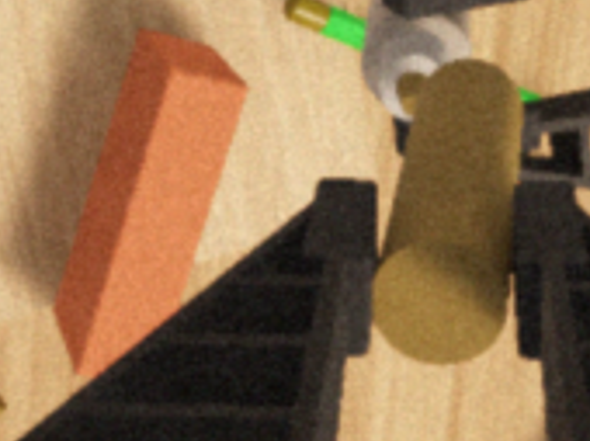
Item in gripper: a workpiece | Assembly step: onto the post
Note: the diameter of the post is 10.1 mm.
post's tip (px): (412, 106)
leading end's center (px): (469, 107)
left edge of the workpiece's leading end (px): (417, 104)
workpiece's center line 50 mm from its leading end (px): (440, 293)
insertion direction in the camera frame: [0.03, -0.32, 0.95]
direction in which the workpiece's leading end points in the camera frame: [0.10, -0.32, 0.94]
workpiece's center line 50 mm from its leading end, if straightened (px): (474, 292)
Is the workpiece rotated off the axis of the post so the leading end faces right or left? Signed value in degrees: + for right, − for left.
4
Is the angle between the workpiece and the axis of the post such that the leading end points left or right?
right
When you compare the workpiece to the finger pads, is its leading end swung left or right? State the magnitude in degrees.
right, 4°
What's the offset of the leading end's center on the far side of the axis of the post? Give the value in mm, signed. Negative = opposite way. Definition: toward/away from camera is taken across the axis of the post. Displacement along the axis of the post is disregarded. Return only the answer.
-2.4
